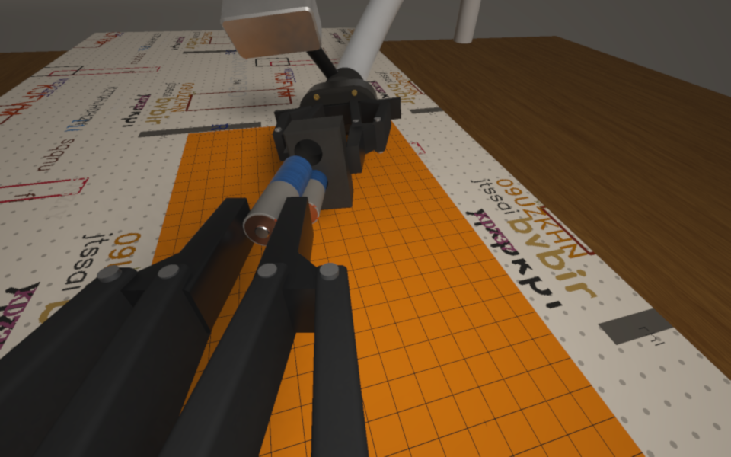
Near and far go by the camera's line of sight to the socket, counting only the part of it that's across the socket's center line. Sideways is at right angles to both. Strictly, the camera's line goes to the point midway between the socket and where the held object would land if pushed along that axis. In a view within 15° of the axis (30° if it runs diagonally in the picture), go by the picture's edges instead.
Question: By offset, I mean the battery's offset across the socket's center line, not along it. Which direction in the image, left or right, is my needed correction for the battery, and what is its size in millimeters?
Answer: Right, 1.5 mm
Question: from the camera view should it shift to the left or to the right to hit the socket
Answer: to the right
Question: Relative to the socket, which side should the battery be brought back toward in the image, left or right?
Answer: Right
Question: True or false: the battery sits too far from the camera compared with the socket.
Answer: False
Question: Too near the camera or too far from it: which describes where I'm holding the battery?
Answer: Too near the camera.
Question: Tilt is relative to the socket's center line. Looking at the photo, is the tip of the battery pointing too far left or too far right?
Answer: It's pointing too far right.
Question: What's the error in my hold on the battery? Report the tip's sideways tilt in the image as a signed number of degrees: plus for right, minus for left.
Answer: 2°
